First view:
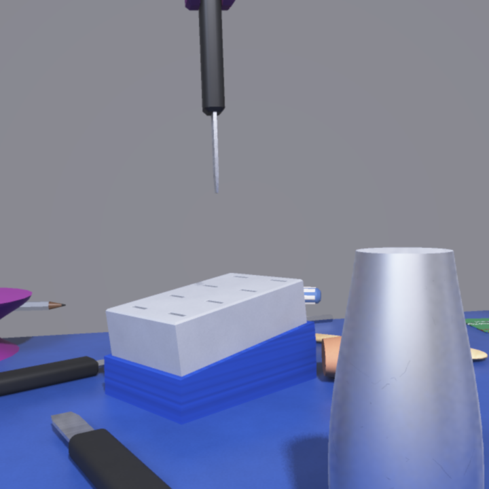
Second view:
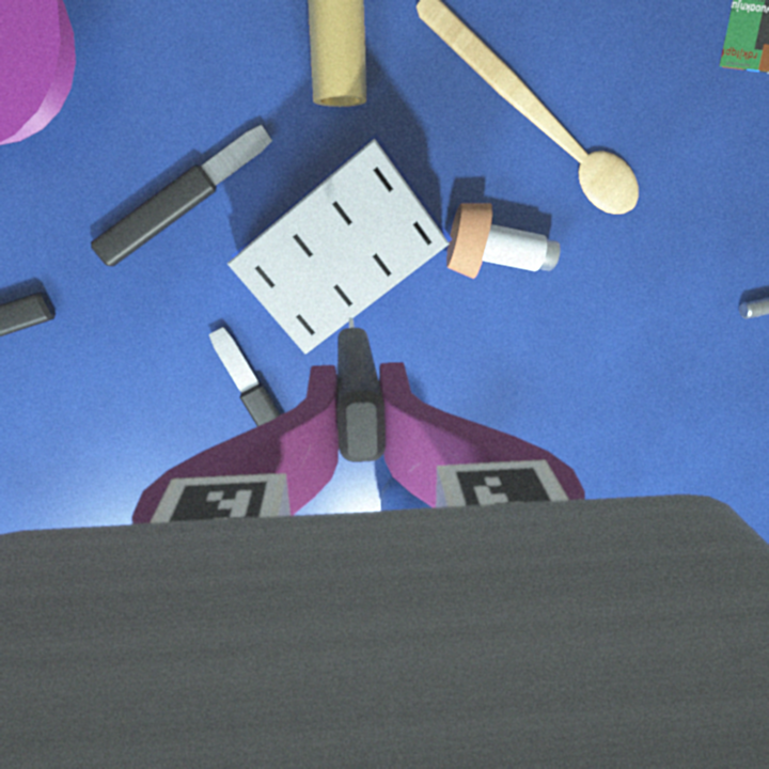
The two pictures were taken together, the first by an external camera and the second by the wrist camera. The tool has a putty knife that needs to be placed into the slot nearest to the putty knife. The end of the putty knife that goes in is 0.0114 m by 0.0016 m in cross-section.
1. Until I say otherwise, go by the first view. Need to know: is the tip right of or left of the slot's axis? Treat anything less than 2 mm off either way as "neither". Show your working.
Tip at (216, 193), slot at (214, 301)
Gap along the axis ≈ 53.9 mm
Pushed straight in, it lands at (228, 300)
Its miss has a component of 14.1 px right
Scale that way ≈ 2.0 px/mm
Offset = 14.1 / 2.0 = 7.0 mm
So: Right

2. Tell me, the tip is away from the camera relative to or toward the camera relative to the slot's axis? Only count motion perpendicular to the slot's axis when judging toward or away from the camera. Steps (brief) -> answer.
The first view: tip at (216, 193), slot at (214, 301)
The second view: tip at (350, 328), slot at (343, 295)
Let g be the gap along the axis, d the offset away from the first view's camera, and s the offset to the right in the first view
s ≈ 7.0 mm
In the first view it looks 51.9 mm out along the axis: 0.97 g + 0.23 d = 51.9
In the second view it looks 11.3 mm out along the axis: 0.21 g - 0.93 d - 0.29 s = 11.3
Solving: g = 54.0 mm, d = -2.1 mm
So: Toward

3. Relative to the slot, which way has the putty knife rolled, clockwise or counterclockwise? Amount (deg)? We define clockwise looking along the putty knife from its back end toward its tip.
Clockwise, 37°

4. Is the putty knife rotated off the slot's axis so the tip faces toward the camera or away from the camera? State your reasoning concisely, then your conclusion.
If it were straight, the putty knife would be seen about 87° from end-on
It's seen about 91° from end-on
Its back end leans 91 - 87 = 4° away from the camera, so its tip points toward the camera
So: Toward

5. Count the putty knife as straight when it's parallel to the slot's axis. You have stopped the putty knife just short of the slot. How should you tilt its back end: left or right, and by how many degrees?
Left, 4°

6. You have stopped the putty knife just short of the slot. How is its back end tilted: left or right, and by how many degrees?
Right, 4°
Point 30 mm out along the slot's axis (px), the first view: (207, 242)
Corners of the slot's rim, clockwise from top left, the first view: (204, 300), (208, 299), (224, 302), (221, 303)
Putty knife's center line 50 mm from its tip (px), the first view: (212, 88)
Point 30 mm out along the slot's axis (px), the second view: (338, 308)
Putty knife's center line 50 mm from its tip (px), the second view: (354, 358)
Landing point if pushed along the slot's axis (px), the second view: (357, 300)

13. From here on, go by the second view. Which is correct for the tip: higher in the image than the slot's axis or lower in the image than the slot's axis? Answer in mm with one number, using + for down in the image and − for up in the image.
2.5

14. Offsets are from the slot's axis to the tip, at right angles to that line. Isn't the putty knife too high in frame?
No
